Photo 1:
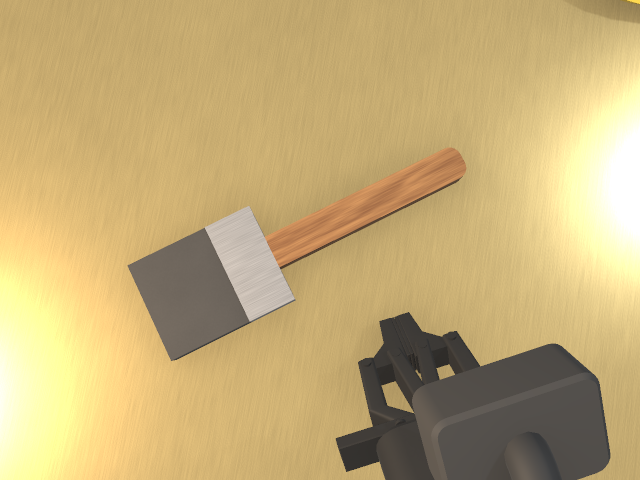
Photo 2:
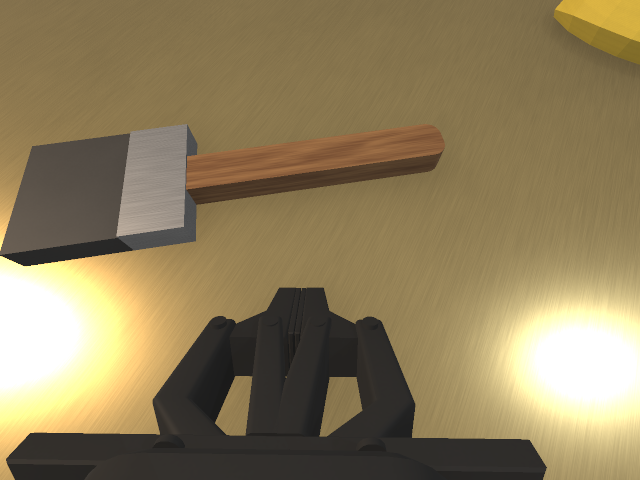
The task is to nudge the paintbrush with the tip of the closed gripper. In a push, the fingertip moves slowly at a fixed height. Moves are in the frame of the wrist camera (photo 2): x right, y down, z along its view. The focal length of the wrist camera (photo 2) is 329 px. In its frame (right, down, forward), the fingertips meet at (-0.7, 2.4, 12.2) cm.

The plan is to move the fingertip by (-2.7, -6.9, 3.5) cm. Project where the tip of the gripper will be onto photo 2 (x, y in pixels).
(248, 145)

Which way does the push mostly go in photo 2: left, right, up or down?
up

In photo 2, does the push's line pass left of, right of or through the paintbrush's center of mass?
Right of it

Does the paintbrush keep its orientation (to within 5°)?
No

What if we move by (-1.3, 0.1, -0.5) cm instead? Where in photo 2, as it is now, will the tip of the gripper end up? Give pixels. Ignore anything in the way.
(264, 310)
